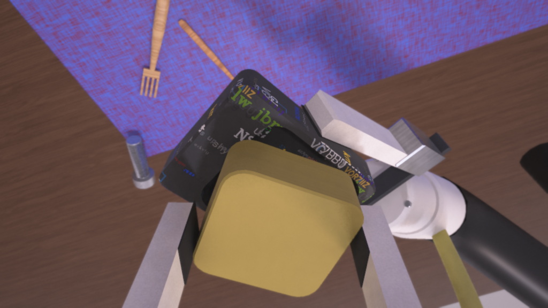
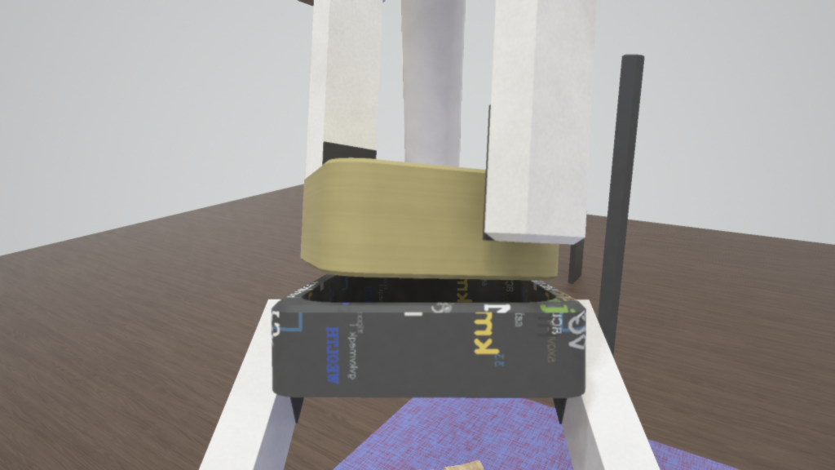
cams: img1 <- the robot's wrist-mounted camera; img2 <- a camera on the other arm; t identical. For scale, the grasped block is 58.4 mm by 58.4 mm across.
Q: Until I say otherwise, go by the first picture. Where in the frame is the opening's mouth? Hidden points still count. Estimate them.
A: (279, 194)

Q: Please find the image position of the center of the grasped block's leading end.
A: (275, 204)

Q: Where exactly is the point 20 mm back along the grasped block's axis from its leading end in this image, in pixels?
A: (274, 235)

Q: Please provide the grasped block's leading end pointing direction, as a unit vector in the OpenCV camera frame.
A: [0.01, -0.51, 0.86]

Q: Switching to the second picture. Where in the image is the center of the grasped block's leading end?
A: (417, 268)

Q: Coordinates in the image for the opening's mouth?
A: (428, 284)

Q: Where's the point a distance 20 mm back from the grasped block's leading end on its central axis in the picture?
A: (420, 195)

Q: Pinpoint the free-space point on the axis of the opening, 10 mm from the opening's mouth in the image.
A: (428, 247)

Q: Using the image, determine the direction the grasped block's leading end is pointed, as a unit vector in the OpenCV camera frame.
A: [-0.05, 1.00, 0.00]

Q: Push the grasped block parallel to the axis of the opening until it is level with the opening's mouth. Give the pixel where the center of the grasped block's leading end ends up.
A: (417, 284)

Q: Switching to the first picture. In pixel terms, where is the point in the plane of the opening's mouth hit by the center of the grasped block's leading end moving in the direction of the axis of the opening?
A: (275, 198)

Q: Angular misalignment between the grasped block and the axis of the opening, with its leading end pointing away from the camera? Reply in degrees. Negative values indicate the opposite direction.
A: +3.5

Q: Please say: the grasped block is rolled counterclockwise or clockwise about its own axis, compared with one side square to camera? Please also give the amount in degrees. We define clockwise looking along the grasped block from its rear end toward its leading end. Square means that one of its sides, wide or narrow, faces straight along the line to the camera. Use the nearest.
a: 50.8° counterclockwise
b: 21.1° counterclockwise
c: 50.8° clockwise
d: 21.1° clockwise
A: d

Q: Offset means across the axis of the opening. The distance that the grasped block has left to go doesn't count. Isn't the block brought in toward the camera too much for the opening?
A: No

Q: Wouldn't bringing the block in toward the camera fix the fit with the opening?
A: Yes

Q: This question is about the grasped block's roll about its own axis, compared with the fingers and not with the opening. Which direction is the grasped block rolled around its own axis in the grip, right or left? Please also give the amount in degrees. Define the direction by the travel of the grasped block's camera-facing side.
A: Right, 20.9°

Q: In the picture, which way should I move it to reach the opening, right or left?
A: right

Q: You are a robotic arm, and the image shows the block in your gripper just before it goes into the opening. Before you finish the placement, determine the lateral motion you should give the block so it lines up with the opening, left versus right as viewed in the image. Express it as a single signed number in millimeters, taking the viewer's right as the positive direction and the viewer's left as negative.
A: +2.0 mm

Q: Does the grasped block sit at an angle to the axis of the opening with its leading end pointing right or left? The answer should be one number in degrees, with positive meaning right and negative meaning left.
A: -0.4

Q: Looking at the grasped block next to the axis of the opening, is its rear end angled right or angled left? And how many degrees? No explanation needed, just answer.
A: Right, 0.4°

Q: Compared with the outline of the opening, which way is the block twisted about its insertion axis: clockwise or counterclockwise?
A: It's twisted counterclockwise.

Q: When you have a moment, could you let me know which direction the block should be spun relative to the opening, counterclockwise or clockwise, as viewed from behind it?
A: Clockwise

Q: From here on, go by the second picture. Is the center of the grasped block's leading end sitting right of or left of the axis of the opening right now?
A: Left
